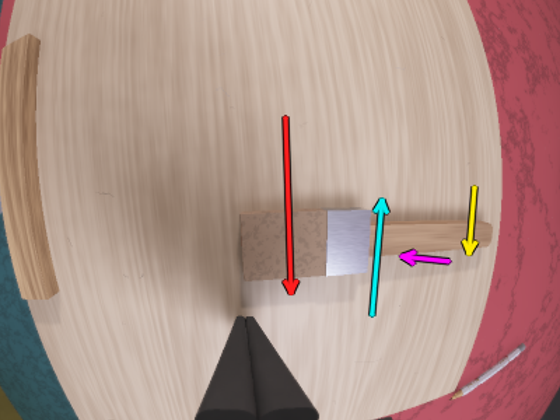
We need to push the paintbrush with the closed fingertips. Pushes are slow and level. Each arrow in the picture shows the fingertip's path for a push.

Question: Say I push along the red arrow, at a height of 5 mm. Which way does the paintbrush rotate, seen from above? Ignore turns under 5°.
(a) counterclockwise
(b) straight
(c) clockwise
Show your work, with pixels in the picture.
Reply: The push goes from (285, 117) to (291, 292).
In the picture, it goes mostly down.
The center of mass is at (377, 238).
The push's line passes left of the center of mass.
Pushing down, left of the center of mass, turns it counterclockwise.
Answer: a
